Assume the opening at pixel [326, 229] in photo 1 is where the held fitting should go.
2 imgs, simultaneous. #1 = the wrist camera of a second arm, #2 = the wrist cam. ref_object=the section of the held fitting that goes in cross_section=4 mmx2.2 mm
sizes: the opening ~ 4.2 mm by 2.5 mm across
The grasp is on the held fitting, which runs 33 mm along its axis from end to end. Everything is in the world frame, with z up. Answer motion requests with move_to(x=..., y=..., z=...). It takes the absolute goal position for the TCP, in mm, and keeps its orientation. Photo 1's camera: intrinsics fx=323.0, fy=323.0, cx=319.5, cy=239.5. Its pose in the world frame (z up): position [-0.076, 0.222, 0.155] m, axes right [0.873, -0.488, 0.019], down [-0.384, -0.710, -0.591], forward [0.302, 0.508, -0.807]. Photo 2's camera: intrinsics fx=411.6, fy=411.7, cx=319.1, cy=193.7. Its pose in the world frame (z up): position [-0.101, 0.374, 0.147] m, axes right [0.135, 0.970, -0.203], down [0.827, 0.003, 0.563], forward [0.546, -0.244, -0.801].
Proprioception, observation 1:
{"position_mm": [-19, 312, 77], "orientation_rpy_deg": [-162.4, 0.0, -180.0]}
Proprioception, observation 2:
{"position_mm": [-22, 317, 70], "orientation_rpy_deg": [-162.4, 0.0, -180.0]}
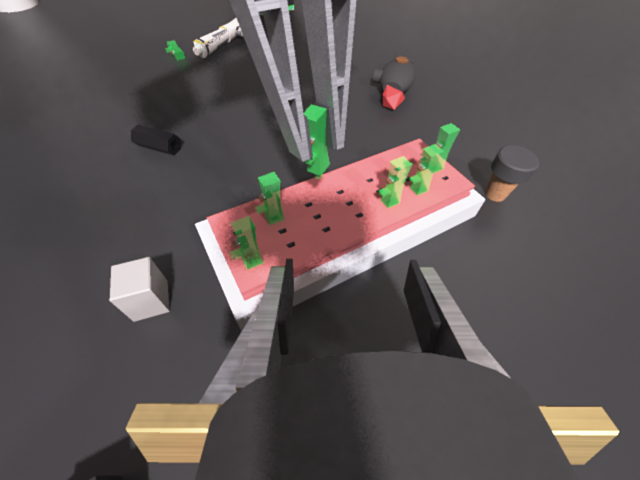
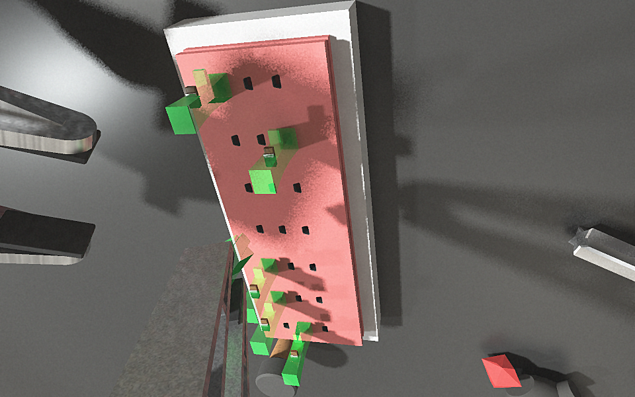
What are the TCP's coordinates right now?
[-22, 317, 70]
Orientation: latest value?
[-162.4, 0.0, -180.0]
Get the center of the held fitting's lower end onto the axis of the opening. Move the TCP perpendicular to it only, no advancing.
move_to(x=-22, y=308, z=70)
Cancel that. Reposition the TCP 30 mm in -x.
move_to(x=-52, y=317, z=70)
